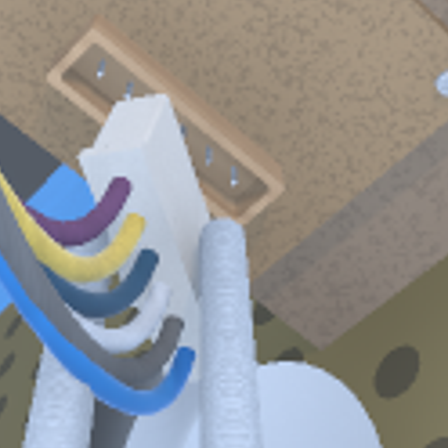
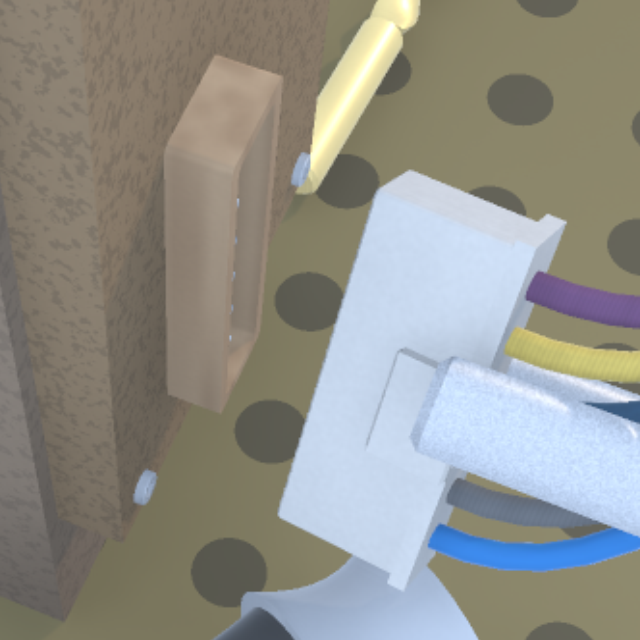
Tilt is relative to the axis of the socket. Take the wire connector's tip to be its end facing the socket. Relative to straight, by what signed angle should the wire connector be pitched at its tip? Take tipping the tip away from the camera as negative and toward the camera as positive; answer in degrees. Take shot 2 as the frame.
+9°
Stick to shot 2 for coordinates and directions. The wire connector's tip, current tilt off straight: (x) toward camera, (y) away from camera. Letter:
y
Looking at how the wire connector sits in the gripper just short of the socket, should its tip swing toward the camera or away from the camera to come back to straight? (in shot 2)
Its tip should swing 9° toward the camera.
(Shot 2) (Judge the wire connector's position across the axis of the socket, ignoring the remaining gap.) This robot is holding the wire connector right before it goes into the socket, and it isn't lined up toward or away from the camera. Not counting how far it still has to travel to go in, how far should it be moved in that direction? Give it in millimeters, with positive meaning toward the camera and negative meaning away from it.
+3.1 mm
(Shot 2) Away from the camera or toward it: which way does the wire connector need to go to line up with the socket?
toward
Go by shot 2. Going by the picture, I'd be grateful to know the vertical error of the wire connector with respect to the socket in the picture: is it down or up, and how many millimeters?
Down, 5.4 mm
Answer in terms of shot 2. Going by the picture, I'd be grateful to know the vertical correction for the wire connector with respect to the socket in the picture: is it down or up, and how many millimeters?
Up, 5.4 mm
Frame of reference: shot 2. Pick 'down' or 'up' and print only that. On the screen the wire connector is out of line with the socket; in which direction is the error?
down
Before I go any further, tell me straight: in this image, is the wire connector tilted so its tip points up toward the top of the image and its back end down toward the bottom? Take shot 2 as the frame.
Yes
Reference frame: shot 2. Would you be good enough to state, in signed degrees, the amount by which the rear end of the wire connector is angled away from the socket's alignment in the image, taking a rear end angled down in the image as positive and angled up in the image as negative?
+5°
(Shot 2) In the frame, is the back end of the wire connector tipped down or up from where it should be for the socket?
down
